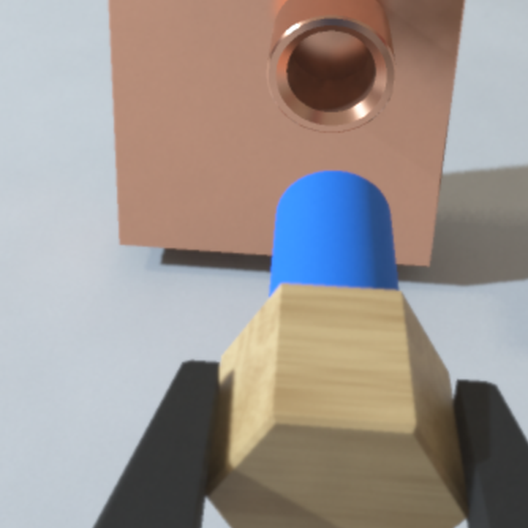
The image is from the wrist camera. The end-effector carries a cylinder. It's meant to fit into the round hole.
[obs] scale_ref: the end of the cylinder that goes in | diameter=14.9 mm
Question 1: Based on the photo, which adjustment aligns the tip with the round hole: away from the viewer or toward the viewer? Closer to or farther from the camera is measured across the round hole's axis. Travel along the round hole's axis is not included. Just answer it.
toward
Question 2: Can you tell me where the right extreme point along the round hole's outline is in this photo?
(376, 76)
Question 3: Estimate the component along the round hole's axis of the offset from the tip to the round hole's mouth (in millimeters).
40.3 mm
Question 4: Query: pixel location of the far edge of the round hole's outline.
(331, 116)
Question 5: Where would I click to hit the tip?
(333, 218)
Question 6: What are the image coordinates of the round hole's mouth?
(331, 76)
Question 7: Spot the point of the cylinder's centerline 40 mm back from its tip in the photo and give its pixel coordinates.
(335, 477)
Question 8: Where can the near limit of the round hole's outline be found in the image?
(331, 34)
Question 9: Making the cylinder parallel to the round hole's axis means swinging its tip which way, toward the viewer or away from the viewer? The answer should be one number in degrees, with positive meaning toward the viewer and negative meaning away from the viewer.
-1.8
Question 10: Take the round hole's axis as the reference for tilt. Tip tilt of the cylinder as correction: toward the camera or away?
As correction, the tip should be tilted 1.8° away from the camera.
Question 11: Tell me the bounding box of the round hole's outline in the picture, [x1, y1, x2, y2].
[286, 35, 376, 116]
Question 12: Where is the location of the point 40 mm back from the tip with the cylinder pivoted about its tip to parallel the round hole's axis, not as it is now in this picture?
(333, 467)
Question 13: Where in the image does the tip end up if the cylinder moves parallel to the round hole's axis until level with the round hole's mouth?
(333, 85)
